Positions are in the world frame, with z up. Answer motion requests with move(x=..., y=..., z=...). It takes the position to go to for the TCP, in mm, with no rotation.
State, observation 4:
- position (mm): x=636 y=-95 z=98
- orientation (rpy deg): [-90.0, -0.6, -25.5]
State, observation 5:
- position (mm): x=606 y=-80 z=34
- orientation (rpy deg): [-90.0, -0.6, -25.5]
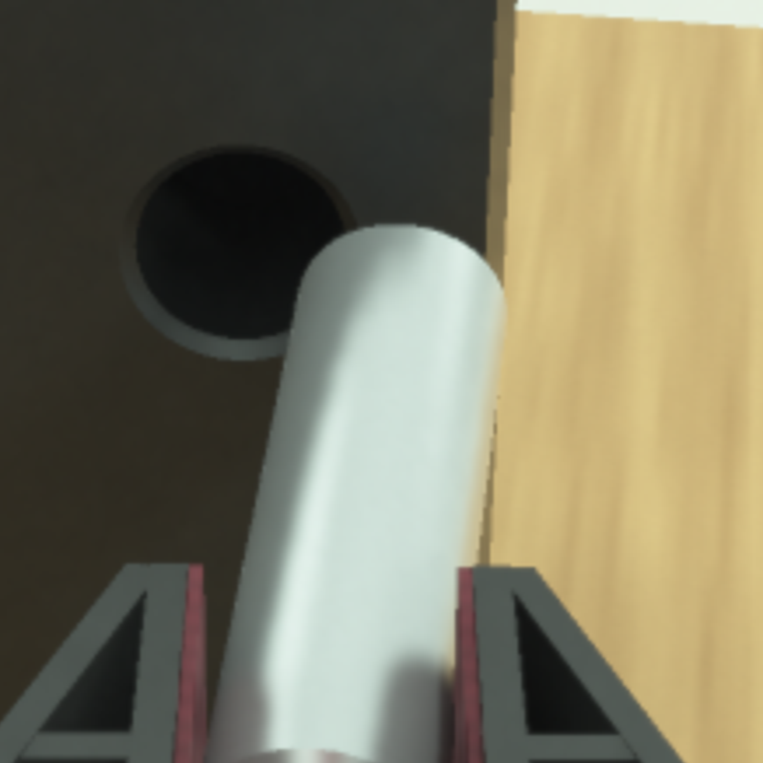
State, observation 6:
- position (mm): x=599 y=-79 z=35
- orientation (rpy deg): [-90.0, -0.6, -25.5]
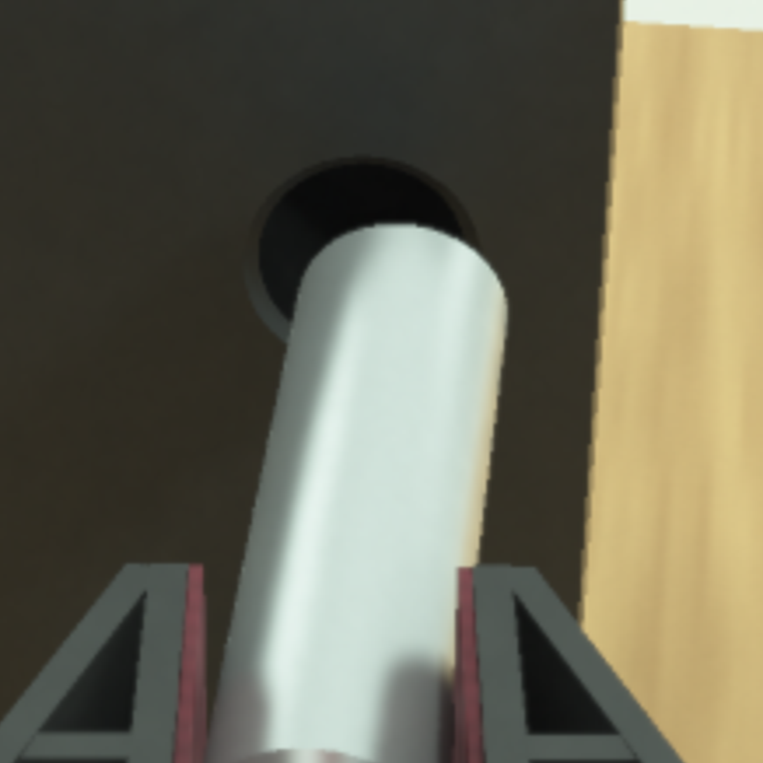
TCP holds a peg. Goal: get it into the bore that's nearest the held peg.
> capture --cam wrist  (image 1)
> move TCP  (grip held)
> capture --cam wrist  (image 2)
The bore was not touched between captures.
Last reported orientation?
[-90.0, -0.6, -25.5]

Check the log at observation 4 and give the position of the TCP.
x=636 y=-95 z=98

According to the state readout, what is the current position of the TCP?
x=599 y=-79 z=35
